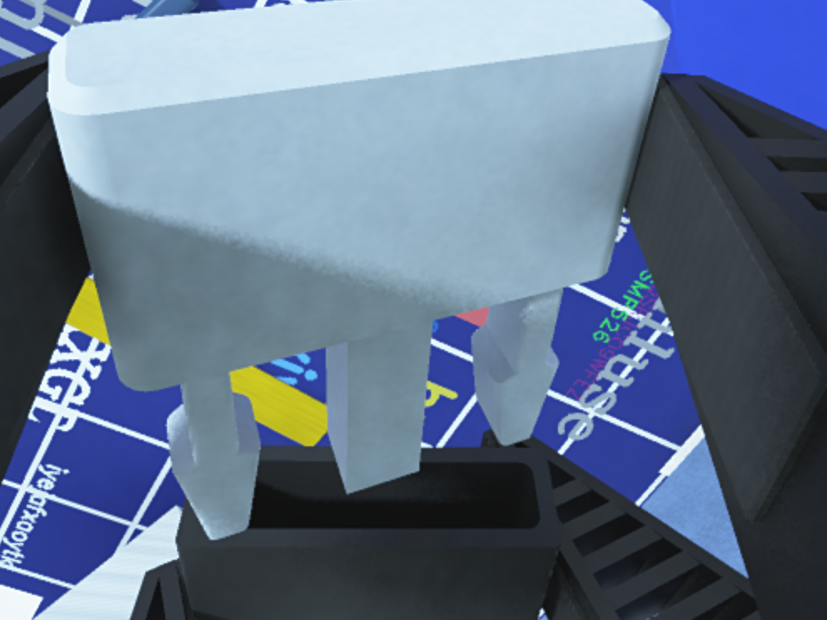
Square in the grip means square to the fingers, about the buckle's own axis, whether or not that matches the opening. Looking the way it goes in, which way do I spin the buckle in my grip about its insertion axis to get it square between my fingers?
Clockwise
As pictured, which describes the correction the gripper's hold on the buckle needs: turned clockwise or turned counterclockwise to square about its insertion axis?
It needs to be turned clockwise.
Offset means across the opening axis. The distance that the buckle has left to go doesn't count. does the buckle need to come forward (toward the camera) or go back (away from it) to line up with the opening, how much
back, 3.0 mm
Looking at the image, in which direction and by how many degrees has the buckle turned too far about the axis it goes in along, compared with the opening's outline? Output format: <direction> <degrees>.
counterclockwise 20
